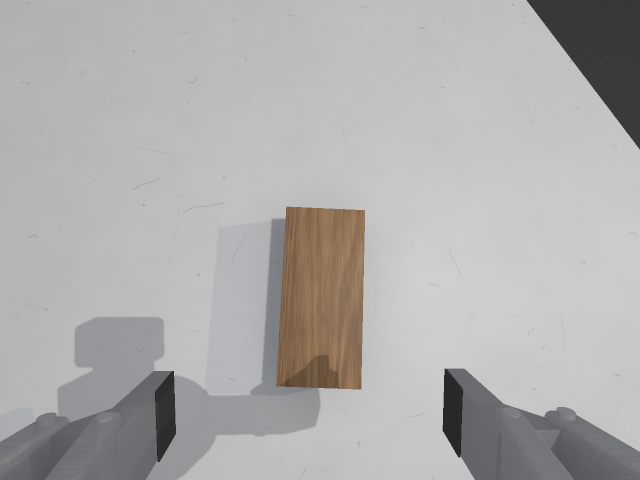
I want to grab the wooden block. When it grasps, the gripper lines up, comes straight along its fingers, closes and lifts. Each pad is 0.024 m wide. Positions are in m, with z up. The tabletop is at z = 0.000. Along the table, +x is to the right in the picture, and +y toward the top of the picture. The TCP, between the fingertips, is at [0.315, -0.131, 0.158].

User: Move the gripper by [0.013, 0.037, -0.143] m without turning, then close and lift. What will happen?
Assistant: It's held firmly, and lifts cleanly.

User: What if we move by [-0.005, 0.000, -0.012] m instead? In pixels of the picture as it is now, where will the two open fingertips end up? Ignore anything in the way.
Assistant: [172, 395] and [420, 393]

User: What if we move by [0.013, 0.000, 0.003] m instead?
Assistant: [210, 404] and [482, 401]

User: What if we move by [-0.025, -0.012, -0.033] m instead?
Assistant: [140, 414] and [363, 411]

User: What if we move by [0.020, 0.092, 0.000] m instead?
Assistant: [239, 159] and [480, 160]

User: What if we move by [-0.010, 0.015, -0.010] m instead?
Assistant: [160, 355] and [408, 353]

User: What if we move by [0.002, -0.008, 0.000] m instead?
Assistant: [178, 425] and [448, 421]

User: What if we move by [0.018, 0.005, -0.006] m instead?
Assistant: [229, 385] and [484, 383]

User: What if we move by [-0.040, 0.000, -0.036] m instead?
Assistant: [111, 384] and [329, 382]
